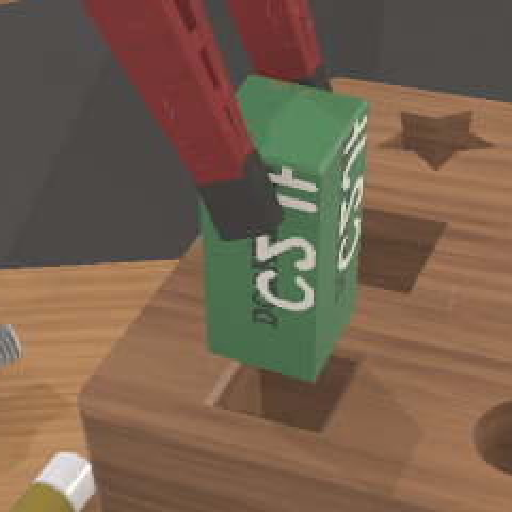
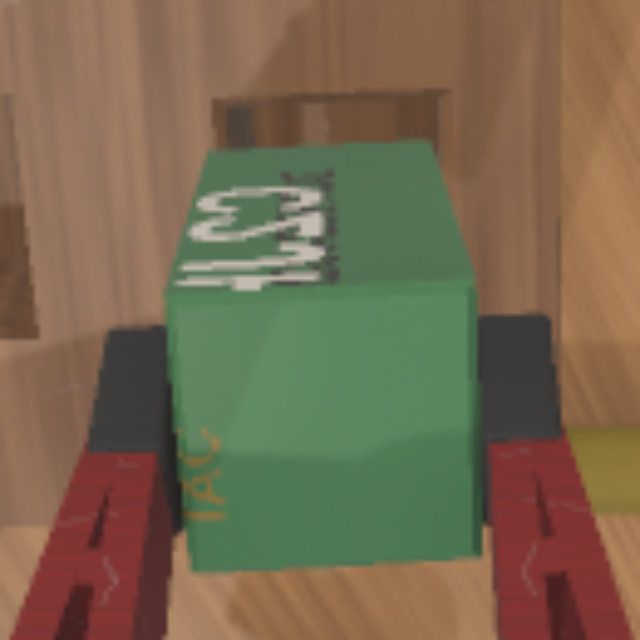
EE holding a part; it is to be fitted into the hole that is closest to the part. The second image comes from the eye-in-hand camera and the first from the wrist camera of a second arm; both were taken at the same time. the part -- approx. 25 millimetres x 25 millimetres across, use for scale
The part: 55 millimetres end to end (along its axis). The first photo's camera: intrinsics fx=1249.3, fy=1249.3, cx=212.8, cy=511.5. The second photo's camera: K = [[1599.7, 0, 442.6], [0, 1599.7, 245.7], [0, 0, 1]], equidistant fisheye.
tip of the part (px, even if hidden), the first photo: (282, 333)
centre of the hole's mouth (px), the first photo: (286, 378)
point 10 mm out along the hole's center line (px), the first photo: (284, 345)
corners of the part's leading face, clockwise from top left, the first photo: (255, 287), (349, 314), (311, 382), (213, 353)
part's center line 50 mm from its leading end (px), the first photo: (283, 143)
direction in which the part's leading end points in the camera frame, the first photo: [0.04, 0.62, 0.78]
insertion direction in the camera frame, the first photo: [0.08, 0.68, 0.73]
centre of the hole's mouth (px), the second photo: (337, 208)
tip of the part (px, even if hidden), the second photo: (324, 250)
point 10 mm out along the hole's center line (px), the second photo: (333, 235)
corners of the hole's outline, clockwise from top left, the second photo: (224, 109), (440, 101), (446, 303), (239, 310)
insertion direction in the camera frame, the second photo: [-0.02, -0.34, 0.94]
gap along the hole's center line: 12.2 mm
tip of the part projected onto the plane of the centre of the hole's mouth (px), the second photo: (329, 216)
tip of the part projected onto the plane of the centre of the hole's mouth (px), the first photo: (284, 375)
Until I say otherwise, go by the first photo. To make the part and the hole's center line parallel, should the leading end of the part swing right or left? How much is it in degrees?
right, 2.2°
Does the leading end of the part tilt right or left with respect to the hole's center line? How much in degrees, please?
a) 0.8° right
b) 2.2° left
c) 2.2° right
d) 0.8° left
b
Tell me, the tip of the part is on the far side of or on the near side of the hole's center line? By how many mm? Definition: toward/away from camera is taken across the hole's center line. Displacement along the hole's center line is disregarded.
far side, 1.3 mm
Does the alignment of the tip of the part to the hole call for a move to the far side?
no
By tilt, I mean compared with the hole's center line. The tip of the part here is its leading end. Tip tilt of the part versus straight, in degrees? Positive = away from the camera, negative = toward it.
+4.6°
